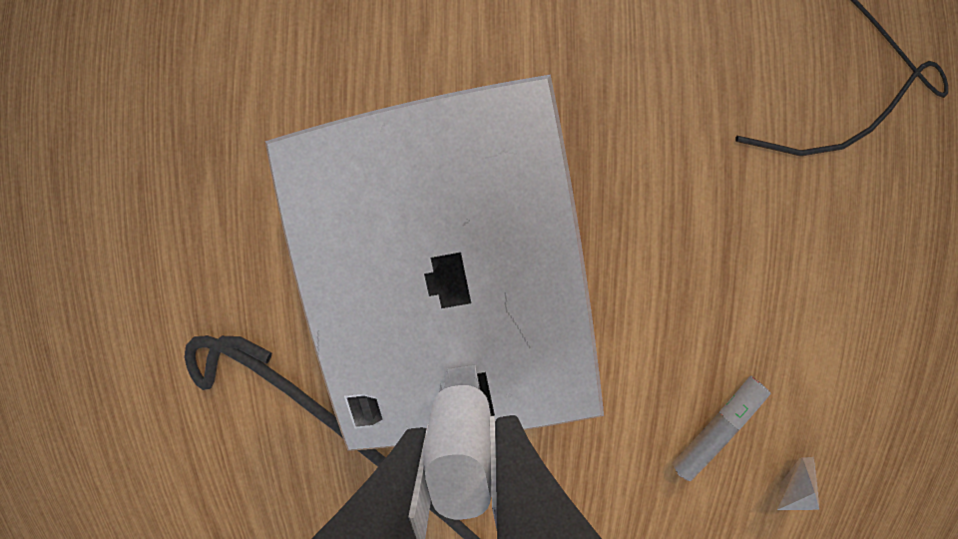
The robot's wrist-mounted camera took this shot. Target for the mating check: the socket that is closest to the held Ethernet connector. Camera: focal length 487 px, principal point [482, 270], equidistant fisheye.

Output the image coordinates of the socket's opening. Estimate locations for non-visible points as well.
[476, 396]

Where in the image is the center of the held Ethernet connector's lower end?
[465, 388]

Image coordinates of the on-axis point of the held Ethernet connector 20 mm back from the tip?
[462, 430]

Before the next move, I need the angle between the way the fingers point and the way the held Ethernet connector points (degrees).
0°

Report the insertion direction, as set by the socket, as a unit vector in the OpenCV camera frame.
[0.04, -0.21, 0.98]

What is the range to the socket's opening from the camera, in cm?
11.8 cm

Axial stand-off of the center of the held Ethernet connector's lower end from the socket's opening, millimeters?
0.3 mm

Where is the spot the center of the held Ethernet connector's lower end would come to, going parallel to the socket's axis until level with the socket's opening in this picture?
[465, 388]

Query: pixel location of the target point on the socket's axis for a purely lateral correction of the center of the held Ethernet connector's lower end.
[476, 397]

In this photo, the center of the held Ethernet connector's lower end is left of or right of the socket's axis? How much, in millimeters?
Left, 2.8 mm

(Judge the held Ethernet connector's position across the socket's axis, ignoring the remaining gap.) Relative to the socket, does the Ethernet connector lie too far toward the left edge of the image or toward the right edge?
It lies too far toward the left edge.

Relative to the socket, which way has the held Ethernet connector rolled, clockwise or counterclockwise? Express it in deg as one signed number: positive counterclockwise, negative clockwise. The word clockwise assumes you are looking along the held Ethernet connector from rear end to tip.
-2

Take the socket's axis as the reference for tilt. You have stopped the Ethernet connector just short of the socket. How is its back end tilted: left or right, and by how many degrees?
Right, 2°

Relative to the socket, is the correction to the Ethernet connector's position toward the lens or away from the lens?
Away from the lens

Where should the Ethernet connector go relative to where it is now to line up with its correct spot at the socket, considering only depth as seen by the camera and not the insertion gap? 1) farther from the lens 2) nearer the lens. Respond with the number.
1
